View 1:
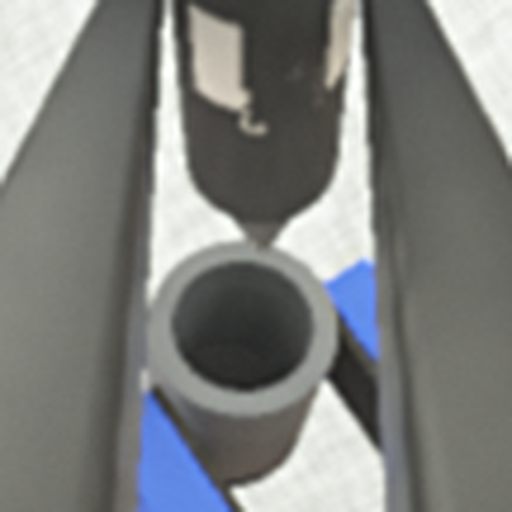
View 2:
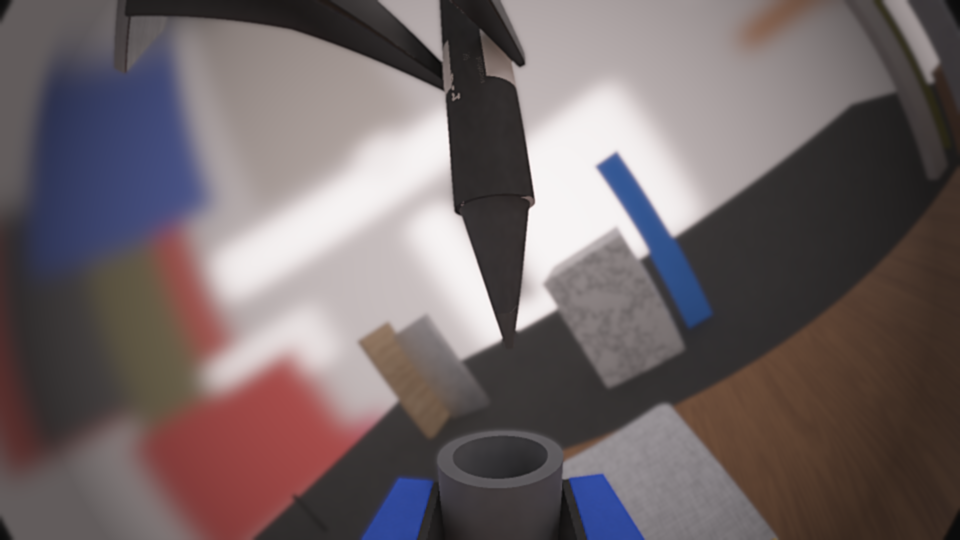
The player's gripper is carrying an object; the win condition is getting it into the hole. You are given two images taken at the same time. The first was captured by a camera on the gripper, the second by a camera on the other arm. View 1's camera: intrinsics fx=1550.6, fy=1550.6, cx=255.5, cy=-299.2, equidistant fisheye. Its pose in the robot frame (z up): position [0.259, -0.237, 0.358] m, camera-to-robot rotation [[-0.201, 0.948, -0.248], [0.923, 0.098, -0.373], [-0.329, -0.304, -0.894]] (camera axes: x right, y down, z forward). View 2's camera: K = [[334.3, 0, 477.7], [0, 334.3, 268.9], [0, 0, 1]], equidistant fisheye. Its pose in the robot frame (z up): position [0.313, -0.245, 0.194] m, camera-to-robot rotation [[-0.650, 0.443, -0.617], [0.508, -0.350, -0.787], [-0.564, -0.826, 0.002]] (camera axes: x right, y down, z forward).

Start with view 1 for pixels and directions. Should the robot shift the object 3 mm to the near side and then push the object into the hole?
Not yet. Tilt the object's rear end 4 degrees right, pivoting on its leading end. Then make that move, and slide it straight in.
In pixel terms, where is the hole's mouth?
[243, 325]
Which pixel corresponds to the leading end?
[261, 247]
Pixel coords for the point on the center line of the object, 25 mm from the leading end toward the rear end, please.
[262, 163]
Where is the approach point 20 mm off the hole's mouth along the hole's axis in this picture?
[253, 273]
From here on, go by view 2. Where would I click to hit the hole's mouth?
[500, 454]
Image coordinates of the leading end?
[509, 348]
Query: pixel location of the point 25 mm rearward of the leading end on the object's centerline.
[496, 220]
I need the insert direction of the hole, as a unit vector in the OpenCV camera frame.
[0.04, 1.00, -0.07]
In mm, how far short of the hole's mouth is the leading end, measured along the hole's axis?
22 mm
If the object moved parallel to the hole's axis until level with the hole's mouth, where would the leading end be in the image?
[511, 450]
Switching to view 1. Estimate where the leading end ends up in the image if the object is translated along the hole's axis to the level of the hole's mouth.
[249, 306]
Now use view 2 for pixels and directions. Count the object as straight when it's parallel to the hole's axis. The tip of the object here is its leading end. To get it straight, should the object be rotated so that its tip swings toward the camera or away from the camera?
Away from the camera
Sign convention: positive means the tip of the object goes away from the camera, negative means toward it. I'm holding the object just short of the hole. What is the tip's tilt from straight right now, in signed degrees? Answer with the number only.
-2
